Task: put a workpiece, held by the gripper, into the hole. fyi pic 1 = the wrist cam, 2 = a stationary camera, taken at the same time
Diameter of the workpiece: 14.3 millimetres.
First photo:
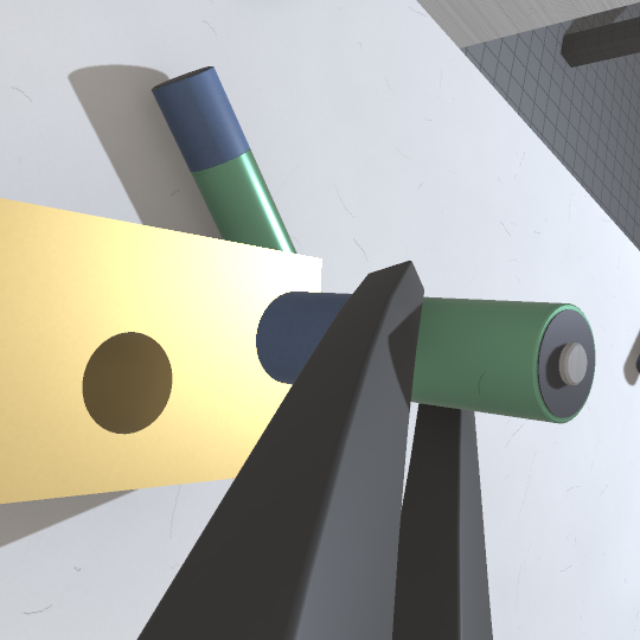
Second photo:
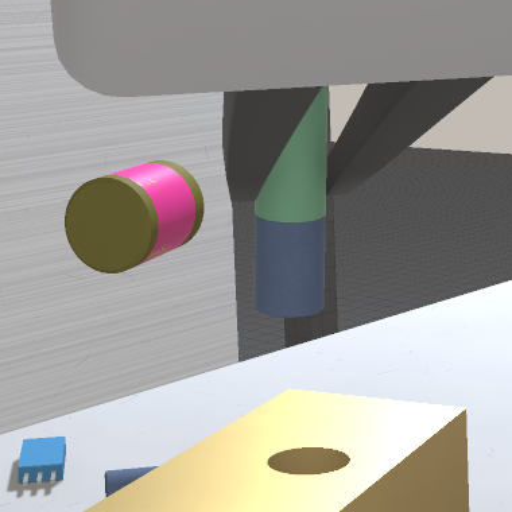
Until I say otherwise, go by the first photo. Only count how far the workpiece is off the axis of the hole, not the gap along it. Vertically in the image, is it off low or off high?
High

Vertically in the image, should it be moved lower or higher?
Lower

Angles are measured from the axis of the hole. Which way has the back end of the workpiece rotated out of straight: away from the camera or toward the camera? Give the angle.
Toward the camera, 4°

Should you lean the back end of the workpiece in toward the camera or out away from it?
away

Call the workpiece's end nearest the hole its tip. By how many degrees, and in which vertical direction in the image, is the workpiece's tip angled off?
5° up

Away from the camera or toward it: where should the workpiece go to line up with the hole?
Toward it

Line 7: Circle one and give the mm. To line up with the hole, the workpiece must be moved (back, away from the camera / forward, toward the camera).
Forward, toward the camera, 8 mm

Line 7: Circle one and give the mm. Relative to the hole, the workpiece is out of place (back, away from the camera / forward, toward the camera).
Back, away from the camera, 8 mm
